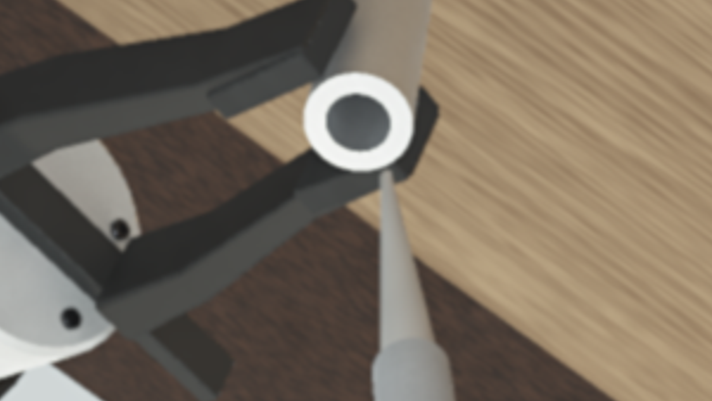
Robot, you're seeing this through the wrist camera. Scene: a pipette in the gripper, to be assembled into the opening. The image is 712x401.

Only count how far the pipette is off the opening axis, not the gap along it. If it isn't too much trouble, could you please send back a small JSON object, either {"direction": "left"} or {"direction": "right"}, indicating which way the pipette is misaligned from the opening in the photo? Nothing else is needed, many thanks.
{"direction": "right"}
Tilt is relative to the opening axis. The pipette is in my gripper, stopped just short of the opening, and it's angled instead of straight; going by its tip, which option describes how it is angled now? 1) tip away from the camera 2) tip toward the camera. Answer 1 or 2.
1
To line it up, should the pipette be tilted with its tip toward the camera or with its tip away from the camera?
Tilt it 7.4° with its tip toward the camera.
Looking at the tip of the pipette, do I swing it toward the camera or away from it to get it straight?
Toward
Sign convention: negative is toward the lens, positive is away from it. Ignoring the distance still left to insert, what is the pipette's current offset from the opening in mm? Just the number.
-5.6
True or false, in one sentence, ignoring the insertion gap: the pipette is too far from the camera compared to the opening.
False, it is not too far from the camera.
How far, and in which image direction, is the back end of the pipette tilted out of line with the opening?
7.9° to the right
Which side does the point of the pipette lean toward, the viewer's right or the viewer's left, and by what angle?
The viewer's left, 7.9°
